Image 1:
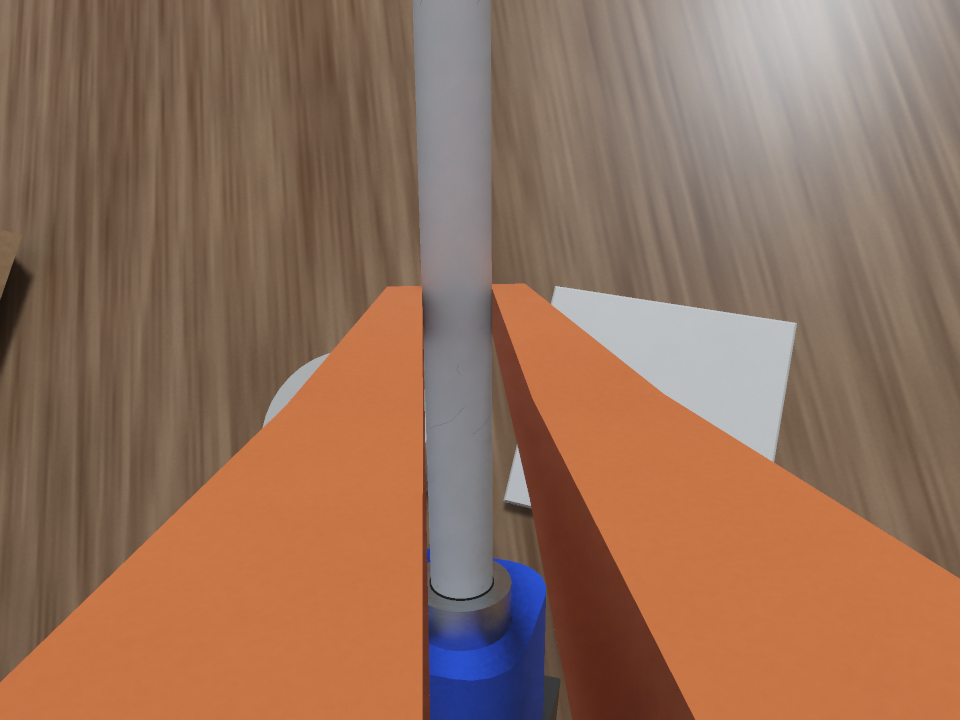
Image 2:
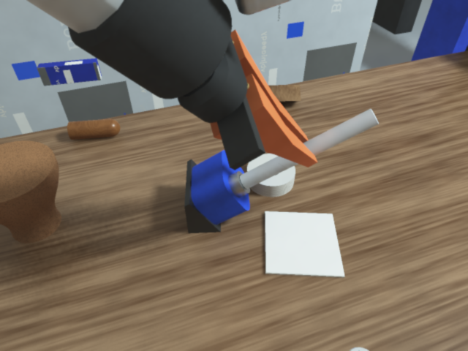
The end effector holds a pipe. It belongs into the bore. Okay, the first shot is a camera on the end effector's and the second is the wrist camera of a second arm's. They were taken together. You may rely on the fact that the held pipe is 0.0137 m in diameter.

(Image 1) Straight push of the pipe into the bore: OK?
Yes. It's lined up and straight, so slide it straight in.
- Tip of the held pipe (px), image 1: (461, 579)
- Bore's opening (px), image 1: (461, 581)
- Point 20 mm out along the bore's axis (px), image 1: (460, 500)
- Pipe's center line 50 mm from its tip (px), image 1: (458, 366)
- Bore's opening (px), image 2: (243, 182)
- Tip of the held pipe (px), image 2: (244, 182)
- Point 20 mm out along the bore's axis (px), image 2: (262, 172)
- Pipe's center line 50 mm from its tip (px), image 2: (293, 157)
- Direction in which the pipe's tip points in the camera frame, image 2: [-0.83, 0.43, 0.35]
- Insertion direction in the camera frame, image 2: [-0.83, 0.43, 0.35]
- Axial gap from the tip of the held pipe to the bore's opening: 0.2 mm
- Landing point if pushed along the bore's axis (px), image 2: (243, 182)
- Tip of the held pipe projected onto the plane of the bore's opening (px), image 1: (461, 580)
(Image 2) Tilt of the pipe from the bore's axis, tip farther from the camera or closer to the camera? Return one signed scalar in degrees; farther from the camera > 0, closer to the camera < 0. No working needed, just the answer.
+0.3
